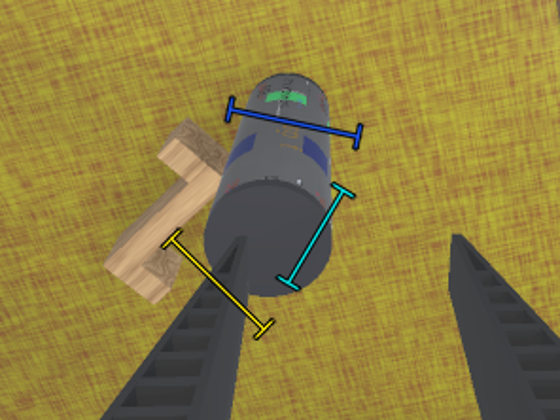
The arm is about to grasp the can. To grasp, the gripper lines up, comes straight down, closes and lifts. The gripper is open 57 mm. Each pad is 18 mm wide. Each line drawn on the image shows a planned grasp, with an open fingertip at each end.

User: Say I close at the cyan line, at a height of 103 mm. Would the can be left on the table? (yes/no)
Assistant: yes
